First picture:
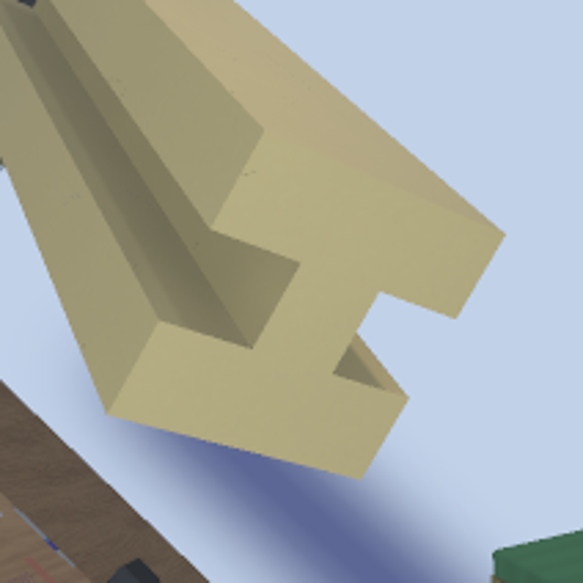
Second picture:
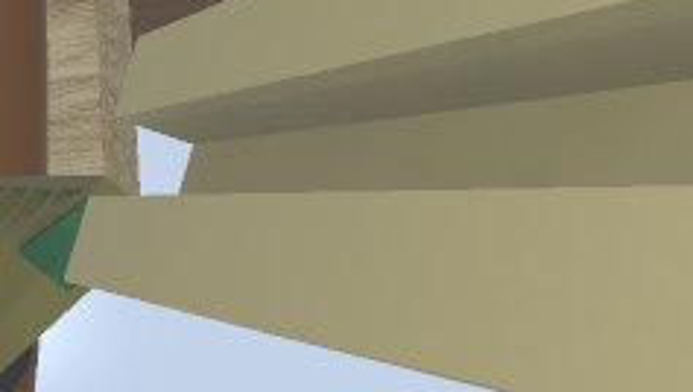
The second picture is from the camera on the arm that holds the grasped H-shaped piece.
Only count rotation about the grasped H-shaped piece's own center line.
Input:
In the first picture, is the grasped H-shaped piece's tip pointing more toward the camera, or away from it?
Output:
toward
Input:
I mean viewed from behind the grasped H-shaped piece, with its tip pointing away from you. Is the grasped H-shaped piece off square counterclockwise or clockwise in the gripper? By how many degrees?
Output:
clockwise, 18.3°
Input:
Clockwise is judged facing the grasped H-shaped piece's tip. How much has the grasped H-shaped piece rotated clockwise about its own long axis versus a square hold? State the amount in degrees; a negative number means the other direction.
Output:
-18.3
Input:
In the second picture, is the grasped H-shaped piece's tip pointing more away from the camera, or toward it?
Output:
away
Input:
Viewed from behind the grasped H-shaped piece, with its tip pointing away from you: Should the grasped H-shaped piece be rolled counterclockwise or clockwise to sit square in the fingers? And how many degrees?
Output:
counterclockwise, 18.3°
